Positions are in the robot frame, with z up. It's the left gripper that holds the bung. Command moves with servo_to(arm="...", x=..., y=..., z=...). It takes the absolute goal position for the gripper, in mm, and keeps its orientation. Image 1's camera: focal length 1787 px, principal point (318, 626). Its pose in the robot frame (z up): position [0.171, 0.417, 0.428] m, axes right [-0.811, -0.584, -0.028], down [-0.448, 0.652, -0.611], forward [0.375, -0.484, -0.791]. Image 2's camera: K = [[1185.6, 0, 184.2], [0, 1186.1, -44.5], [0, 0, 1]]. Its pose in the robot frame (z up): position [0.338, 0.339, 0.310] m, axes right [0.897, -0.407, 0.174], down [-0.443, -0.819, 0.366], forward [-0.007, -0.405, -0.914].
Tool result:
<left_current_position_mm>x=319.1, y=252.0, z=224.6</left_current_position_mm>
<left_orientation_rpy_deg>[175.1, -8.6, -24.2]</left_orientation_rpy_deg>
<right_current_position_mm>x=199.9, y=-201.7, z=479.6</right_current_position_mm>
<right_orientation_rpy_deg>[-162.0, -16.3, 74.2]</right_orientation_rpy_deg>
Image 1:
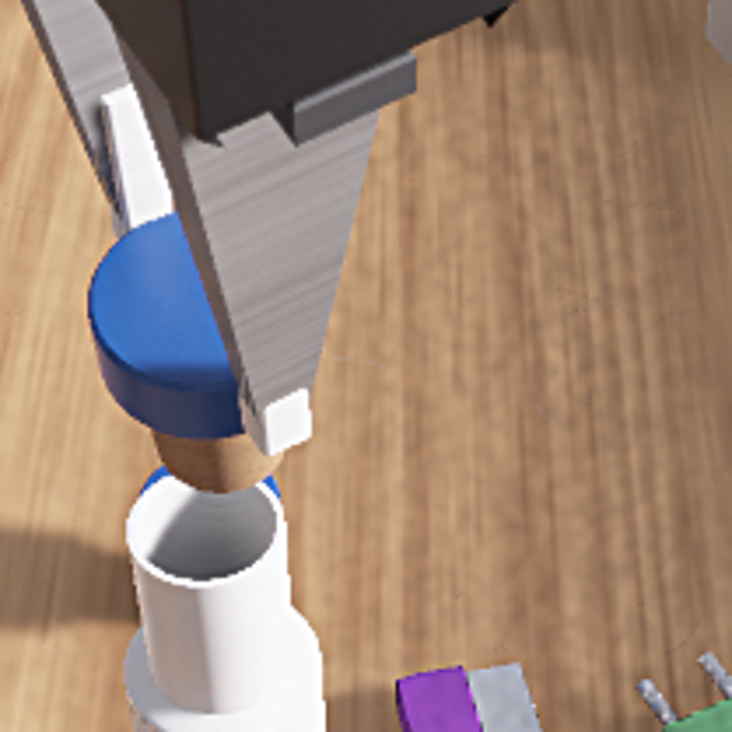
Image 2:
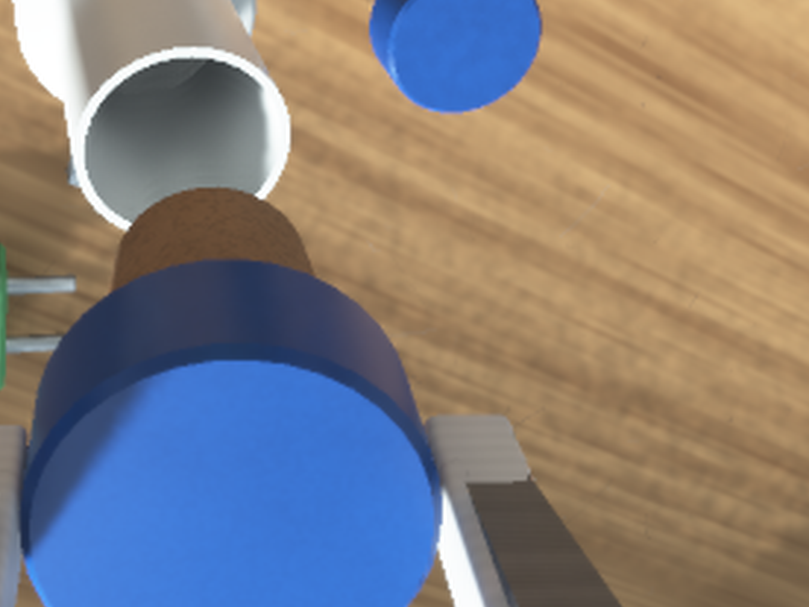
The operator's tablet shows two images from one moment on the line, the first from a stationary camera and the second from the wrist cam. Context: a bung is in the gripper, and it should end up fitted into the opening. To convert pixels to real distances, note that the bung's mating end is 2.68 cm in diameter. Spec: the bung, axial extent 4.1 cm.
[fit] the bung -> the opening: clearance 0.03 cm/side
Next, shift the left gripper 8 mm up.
servo_to(arm="left", x=319.1, y=252.0, z=232.6)
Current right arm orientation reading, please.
[-162.0, -16.3, 74.2]
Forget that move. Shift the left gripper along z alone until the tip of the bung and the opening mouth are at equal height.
servo_to(arm="left", x=319.1, y=252.0, z=202.8)
